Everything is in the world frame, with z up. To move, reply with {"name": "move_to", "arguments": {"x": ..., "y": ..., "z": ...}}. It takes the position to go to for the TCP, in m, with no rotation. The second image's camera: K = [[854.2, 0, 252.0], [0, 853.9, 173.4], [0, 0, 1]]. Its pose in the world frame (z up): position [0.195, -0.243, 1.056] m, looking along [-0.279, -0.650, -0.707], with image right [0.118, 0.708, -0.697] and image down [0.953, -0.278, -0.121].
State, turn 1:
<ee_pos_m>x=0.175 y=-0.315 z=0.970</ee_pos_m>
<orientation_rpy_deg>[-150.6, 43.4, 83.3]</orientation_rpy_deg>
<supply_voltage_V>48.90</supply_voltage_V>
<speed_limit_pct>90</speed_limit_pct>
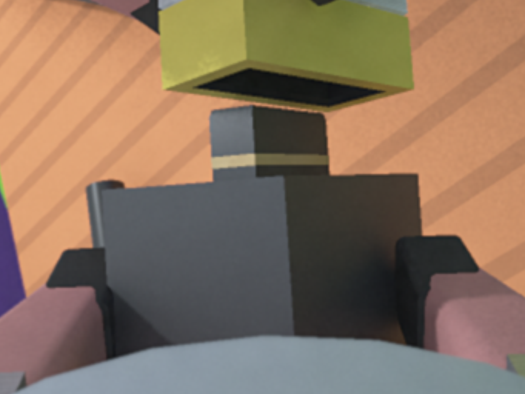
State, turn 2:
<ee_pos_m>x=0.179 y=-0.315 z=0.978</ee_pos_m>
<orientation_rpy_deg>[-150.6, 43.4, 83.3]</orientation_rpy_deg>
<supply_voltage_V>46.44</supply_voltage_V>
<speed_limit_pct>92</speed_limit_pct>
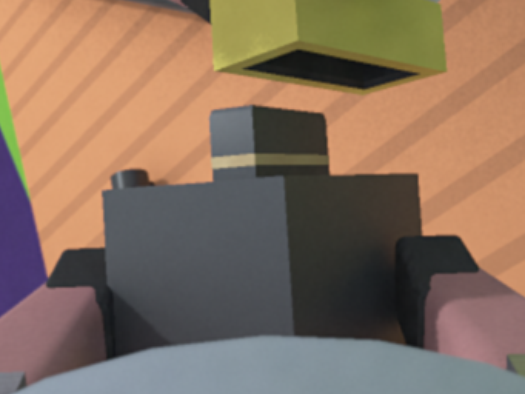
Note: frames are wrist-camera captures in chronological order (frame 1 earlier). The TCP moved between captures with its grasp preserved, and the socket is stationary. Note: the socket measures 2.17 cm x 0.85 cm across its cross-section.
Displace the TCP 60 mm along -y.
{"name": "move_to", "arguments": {"x": 0.179, "y": -0.375, "z": 0.978}}
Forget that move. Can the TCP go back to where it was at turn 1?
{"name": "move_to", "arguments": {"x": 0.175, "y": -0.315, "z": 0.970}}
